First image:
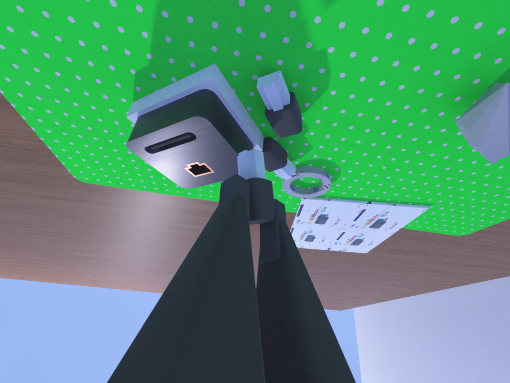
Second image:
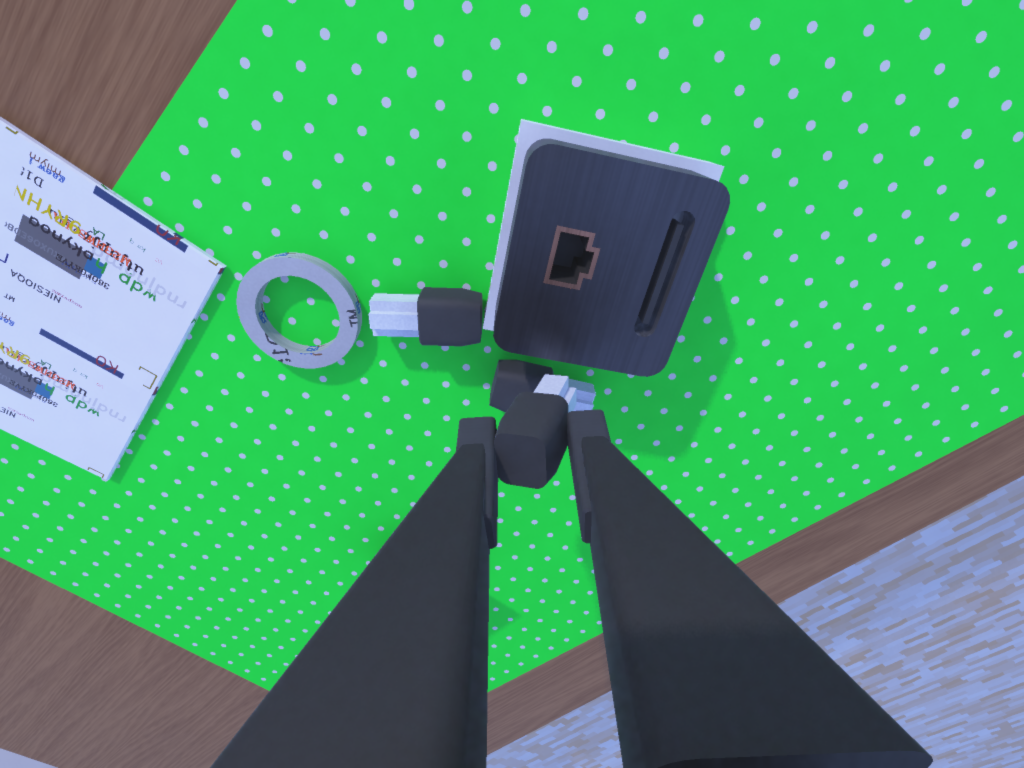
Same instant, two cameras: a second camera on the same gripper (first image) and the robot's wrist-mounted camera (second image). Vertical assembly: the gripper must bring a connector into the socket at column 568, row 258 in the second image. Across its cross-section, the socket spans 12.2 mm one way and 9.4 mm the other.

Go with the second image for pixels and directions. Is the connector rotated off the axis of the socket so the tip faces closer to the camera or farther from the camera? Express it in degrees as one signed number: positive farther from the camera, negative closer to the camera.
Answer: 7

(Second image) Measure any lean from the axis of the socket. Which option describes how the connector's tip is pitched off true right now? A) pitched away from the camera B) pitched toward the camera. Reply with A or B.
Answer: A

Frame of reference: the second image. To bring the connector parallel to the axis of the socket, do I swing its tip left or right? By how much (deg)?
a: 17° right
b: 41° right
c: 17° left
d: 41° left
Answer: c

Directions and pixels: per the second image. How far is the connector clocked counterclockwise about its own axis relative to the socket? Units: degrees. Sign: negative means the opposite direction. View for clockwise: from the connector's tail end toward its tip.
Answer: 16

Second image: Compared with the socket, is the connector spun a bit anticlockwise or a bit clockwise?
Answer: anticlockwise

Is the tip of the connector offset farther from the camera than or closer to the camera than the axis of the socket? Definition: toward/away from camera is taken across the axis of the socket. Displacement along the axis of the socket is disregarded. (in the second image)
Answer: Farther

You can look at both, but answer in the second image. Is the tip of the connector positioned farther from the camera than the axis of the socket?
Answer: Yes
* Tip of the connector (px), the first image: (249, 153)
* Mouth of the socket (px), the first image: (199, 170)
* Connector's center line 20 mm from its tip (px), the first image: (253, 193)
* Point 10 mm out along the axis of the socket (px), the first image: (196, 184)
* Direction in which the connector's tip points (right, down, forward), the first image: [-0.09, -0.97, 0.25]
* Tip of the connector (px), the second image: (557, 393)
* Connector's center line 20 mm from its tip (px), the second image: (537, 430)
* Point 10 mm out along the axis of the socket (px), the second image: (572, 270)
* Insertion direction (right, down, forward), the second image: [0.01, -0.50, 0.87]
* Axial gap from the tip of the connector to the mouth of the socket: 3.4 mm
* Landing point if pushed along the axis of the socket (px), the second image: (556, 387)
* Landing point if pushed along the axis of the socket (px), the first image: (250, 148)
